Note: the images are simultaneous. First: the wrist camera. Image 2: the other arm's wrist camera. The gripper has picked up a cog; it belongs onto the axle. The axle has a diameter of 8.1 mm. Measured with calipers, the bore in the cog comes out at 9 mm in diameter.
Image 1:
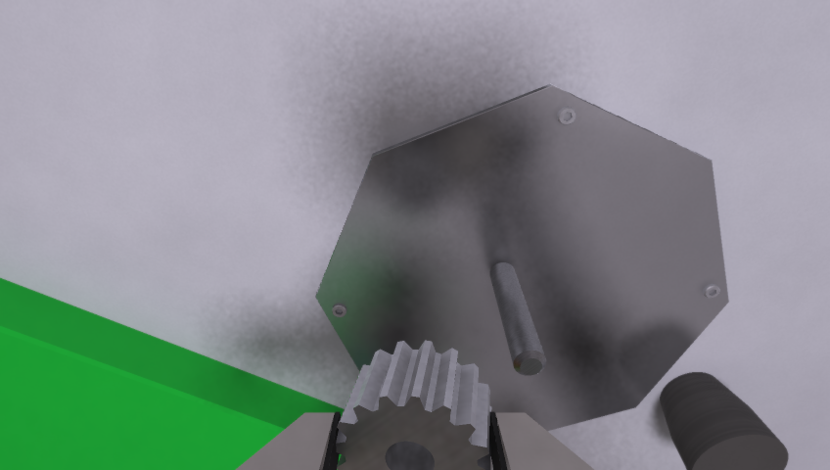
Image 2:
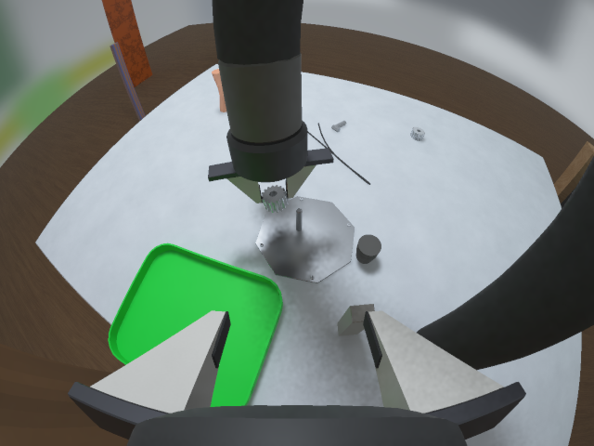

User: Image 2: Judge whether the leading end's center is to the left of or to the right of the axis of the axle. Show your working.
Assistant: Leading end at (276, 203), axle at (299, 210)
Gap along the axis ≈ 14.3 mm
Pushed straight on, it lands at (277, 210)
Its miss has a component of 21.8 px to the left
Scale that way ≈ 0.81 px/mm
Offset = 21.8 / 0.81 = 26.9 mm
Answer: Left
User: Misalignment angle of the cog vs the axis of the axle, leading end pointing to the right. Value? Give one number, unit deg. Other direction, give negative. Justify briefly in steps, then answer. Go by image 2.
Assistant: Leading end at (276, 203)
10 mm back along its center line: (274, 197)
If it were straight, that would be at (275, 198)
The difference has a component of 1.4 px to the left
At about 0.86 px/mm, that's 1.4 / 0.86 = 1.6 mm
Its rear end leans asin(1.6 / 10) = 9° that way, so its leading end points to the right
Answer: 9
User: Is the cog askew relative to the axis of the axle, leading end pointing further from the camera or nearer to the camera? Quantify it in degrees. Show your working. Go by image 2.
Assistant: Leading end at (276, 203)
10 mm back along its center line: (274, 197)
If it were straight, that would be at (275, 198)
The difference has a component of 0.5 px further from the camera
At about 0.67 px/mm, that's 0.5 / 0.67 = 0.7 mm
Its rear end leans asin(0.7 / 10) = 4° that way, so its leading end points nearer to the camera
Answer: 4° nearer
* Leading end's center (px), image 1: (422, 398)
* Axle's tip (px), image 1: (531, 366)
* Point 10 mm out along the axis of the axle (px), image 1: (540, 398)
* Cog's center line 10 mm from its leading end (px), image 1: (415, 433)
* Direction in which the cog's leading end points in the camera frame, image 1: [0.15, -0.36, 0.92]
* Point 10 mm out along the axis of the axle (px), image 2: (299, 205)
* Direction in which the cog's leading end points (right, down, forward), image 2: [0.17, 0.60, 0.78]
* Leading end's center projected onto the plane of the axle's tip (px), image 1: (421, 352)
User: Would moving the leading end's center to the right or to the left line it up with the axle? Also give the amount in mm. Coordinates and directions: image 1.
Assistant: 25.3 mm right
